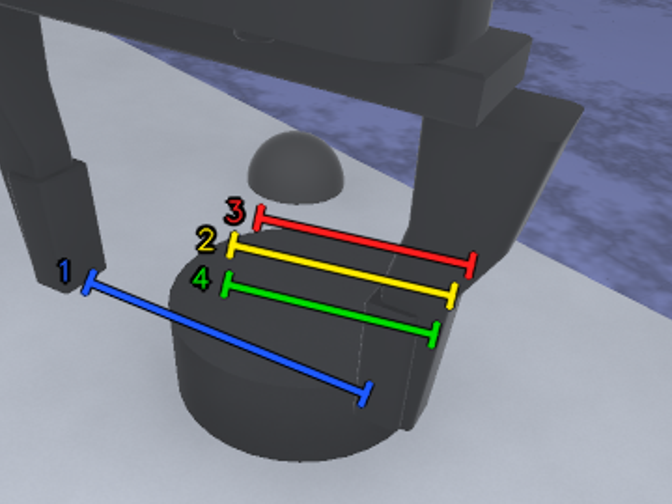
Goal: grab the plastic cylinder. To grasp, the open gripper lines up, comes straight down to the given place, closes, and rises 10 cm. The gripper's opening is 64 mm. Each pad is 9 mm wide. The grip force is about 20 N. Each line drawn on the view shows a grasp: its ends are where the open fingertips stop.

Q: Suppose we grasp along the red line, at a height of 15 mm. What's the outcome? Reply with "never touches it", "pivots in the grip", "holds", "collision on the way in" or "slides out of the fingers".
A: never touches it
